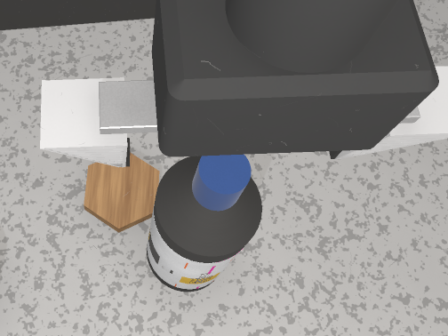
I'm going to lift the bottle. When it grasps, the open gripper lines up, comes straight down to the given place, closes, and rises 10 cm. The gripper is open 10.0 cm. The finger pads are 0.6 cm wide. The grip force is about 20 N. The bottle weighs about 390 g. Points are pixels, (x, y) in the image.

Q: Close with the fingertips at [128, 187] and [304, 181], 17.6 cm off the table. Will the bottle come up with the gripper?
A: Yes.
